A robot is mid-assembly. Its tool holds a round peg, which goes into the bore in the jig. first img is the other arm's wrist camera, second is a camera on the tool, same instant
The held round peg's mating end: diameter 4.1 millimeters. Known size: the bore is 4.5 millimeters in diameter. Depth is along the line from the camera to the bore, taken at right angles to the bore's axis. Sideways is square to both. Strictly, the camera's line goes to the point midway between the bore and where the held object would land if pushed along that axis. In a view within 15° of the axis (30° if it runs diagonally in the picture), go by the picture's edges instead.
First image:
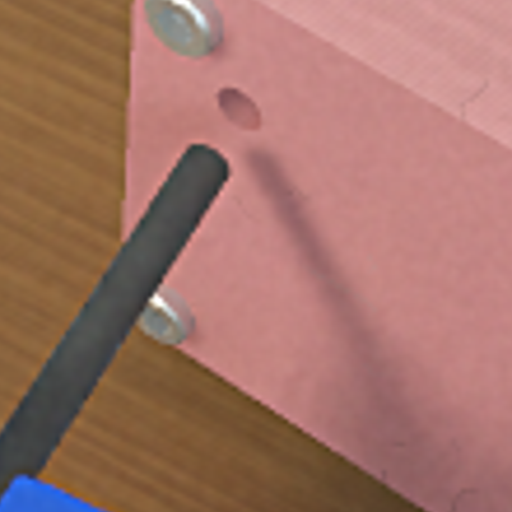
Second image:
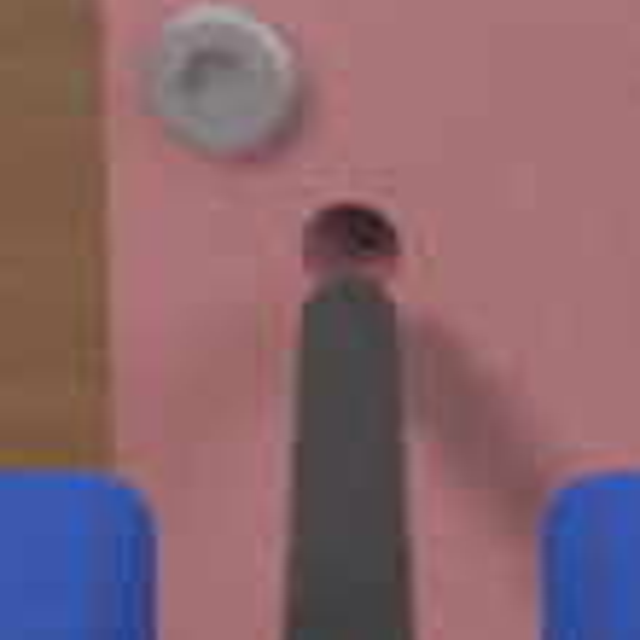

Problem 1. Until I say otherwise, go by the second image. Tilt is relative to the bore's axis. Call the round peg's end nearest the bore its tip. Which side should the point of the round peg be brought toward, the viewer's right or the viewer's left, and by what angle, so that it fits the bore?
The viewer's right, 9.1°

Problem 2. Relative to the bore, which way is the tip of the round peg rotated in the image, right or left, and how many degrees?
Left, 9.1 degrees

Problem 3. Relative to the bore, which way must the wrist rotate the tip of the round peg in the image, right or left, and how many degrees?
Right, 9.1 degrees

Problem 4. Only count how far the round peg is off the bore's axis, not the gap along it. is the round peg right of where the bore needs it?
yes

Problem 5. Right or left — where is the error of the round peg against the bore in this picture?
Right

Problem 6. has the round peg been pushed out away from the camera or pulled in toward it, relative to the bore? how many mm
pushed out away from the camera, 0.6 mm

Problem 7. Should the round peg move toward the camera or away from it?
toward

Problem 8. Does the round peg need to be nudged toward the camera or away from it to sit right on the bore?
Toward it

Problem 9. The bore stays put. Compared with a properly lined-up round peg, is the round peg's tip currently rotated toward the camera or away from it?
The tip is rotated 4.0° away from the camera.
